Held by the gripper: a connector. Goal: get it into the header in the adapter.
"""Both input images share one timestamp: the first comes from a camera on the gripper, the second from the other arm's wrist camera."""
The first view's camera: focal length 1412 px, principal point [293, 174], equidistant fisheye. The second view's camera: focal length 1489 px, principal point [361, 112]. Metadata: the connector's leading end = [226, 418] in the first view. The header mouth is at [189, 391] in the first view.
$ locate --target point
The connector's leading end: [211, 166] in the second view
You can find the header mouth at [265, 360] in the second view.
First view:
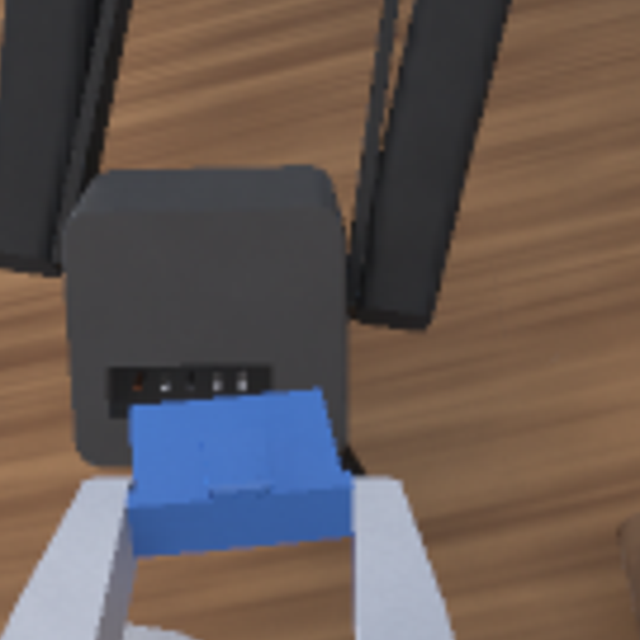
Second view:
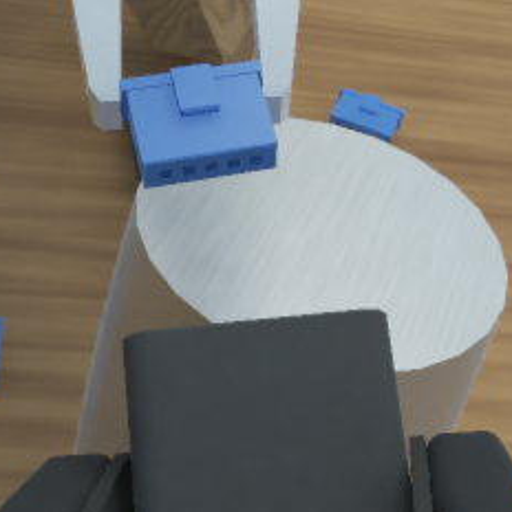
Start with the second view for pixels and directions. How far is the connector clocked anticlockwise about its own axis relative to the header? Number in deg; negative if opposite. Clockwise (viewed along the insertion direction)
1
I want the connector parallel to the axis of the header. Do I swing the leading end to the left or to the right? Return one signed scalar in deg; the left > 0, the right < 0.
7
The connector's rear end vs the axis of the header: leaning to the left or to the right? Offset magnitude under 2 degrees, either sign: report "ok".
Left
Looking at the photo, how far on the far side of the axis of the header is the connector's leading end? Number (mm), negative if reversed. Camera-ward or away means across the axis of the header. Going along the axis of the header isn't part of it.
-6
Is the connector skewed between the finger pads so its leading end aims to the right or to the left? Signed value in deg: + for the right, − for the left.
9
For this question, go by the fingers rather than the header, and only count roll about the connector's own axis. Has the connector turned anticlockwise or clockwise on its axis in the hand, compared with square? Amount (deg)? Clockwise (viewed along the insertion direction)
0 degrees
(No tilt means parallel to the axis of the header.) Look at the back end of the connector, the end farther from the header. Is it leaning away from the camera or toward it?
Away
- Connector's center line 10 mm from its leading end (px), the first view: [236, 486]
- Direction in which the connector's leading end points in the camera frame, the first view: [-0.13, -0.46, 0.88]
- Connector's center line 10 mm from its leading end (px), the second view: [196, 111]
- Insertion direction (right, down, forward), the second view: [0.13, 0.92, -0.38]
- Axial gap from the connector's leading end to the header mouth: 25 mm
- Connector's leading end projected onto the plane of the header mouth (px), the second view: [230, 352]
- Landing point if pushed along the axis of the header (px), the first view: [230, 340]
